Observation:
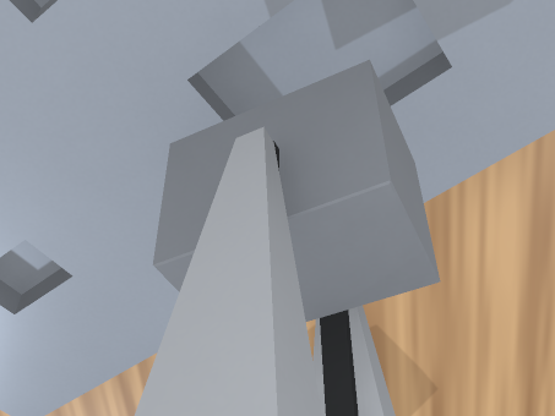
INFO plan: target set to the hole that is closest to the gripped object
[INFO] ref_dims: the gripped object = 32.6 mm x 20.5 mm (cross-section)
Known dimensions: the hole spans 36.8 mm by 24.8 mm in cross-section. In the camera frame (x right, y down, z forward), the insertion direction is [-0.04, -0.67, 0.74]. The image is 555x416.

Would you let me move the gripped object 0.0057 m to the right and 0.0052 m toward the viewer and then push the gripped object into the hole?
Not yet. Swing the gripped object's tail end 2° to the right and 8° toward the viewer, pivoting on its leading end. Roll it 10° anticlockwise, as seen from its tail end. Then make that move, and slide it straight in.

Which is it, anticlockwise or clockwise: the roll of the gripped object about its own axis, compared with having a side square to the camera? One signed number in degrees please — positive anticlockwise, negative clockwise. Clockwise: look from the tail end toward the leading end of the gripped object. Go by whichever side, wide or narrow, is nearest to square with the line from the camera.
23

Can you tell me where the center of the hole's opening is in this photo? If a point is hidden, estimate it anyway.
(320,73)

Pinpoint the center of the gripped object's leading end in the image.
(294,152)

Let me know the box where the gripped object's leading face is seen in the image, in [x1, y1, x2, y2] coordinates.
[170, 58, 414, 226]

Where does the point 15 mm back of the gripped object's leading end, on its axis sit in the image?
(297,220)

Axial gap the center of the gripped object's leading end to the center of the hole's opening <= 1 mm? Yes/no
no

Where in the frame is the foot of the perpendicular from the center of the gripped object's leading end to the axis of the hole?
(327,117)

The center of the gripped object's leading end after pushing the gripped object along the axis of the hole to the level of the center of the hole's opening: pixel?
(290,106)
